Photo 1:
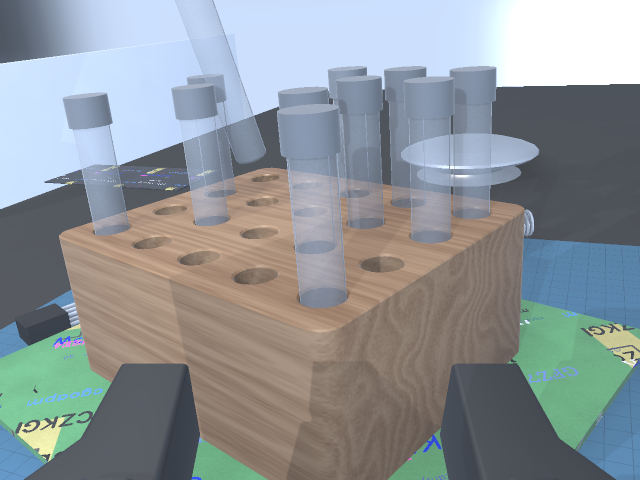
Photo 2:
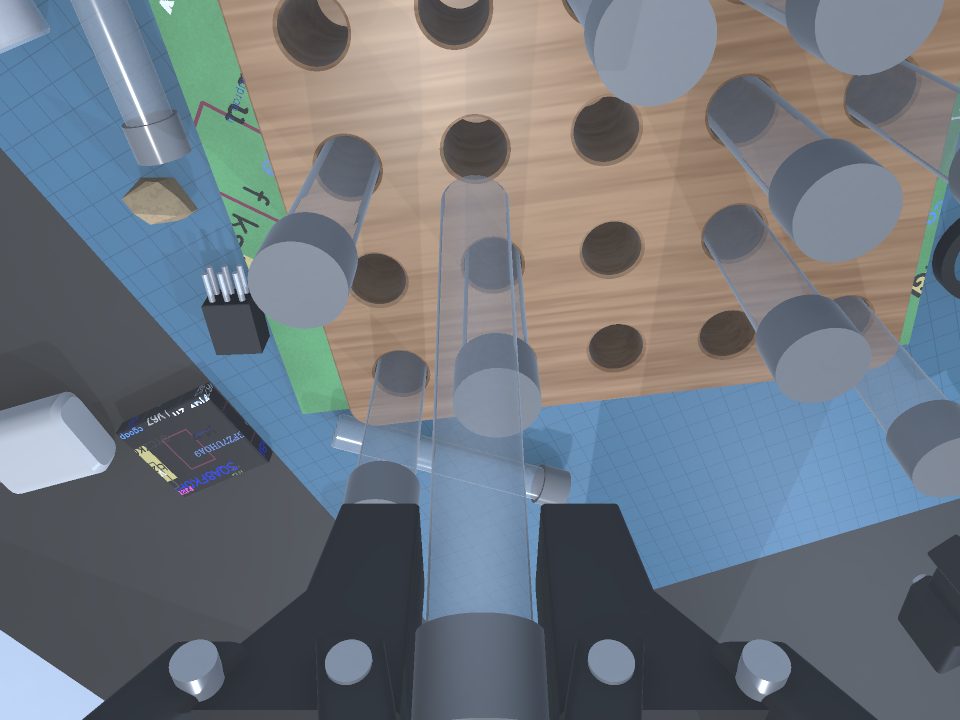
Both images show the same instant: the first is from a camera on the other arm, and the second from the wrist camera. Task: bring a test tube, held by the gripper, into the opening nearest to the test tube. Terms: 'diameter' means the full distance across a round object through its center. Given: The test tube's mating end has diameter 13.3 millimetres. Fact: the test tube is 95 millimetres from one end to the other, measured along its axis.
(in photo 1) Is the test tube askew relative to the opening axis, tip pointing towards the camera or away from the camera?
Away

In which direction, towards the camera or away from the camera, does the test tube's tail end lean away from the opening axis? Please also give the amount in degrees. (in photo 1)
9° towards

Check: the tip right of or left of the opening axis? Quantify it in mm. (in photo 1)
2.6 mm left

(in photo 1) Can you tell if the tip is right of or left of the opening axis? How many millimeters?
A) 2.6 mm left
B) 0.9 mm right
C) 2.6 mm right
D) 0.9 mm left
A

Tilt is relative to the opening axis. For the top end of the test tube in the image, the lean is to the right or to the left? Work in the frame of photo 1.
left

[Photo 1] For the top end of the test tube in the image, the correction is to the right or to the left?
right

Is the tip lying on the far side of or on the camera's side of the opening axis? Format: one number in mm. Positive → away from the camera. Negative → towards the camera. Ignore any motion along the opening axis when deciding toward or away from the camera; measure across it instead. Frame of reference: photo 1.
-1.7

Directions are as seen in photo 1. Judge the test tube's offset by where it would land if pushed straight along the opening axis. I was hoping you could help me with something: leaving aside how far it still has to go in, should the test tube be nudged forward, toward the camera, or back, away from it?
back

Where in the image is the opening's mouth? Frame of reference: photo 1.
[262, 201]

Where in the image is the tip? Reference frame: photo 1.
[251, 157]

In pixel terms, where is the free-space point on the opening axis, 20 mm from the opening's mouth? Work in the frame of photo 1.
[257, 155]

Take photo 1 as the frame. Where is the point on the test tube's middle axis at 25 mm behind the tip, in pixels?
[231, 101]

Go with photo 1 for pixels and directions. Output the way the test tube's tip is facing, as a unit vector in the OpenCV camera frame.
[0.27, 0.82, 0.50]

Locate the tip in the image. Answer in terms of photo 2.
[474, 200]

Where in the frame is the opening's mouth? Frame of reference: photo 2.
[475, 150]

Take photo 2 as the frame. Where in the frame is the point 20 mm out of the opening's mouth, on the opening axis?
[474, 185]

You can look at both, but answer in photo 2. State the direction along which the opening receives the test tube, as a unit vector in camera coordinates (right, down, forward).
[0.00, -0.58, 0.82]

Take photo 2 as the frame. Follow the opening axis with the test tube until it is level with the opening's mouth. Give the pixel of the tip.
[475, 164]

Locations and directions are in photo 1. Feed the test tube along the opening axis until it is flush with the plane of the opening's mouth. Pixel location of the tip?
[256, 202]
